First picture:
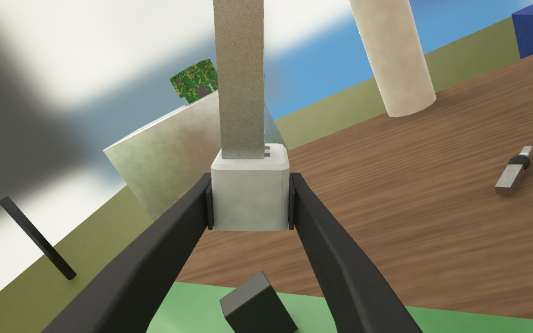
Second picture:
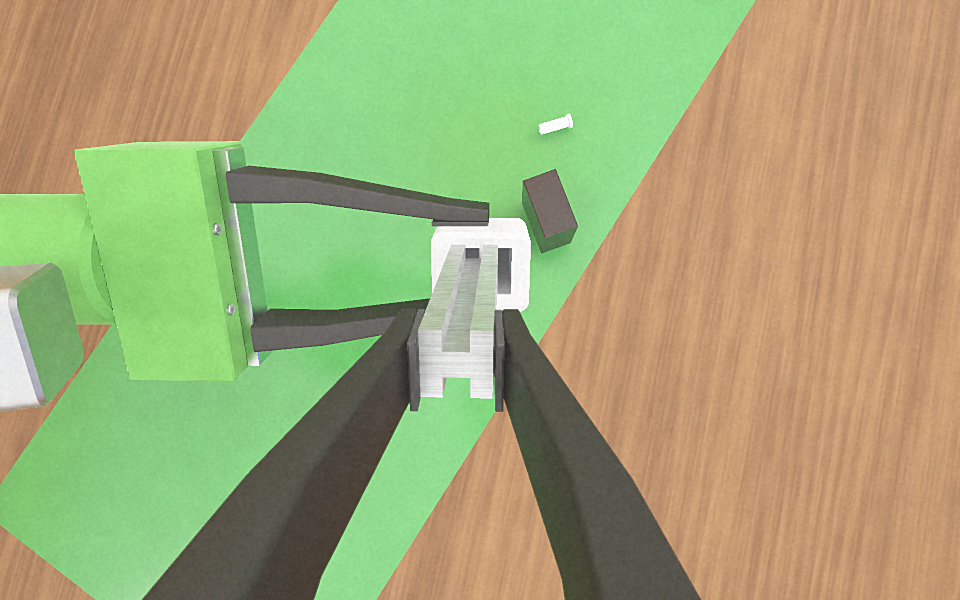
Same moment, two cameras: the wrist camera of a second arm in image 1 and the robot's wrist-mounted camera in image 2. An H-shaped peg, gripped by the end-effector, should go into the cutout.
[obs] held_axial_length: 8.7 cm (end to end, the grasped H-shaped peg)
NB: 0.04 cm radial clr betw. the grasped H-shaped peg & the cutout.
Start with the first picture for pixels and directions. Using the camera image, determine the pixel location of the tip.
(244, 152)
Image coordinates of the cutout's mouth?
(249, 151)
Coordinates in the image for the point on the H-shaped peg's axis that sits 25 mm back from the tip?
(243, 96)
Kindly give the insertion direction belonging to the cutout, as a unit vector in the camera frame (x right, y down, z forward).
[0.00, 0.95, 0.31]
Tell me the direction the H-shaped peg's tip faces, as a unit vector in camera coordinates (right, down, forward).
[0.01, 0.94, 0.34]
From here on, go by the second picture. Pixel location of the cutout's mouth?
(487, 271)
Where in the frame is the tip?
(474, 267)
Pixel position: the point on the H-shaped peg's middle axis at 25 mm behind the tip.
(470, 286)
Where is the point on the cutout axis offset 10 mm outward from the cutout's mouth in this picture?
(487, 279)
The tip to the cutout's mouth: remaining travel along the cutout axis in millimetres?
0 mm
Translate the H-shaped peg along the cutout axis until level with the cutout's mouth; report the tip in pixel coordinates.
(474, 266)
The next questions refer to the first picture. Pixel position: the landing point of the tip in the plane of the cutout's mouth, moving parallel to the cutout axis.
(244, 153)
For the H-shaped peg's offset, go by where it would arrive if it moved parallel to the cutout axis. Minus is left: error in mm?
-2 mm
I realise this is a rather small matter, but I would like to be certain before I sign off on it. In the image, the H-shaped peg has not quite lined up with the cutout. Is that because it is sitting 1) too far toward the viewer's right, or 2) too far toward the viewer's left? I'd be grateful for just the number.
2
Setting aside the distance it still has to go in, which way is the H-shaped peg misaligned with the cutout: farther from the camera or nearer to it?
Nearer
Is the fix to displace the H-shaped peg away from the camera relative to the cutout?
Yes
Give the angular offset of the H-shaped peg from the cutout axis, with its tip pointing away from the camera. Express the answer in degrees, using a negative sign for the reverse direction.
1
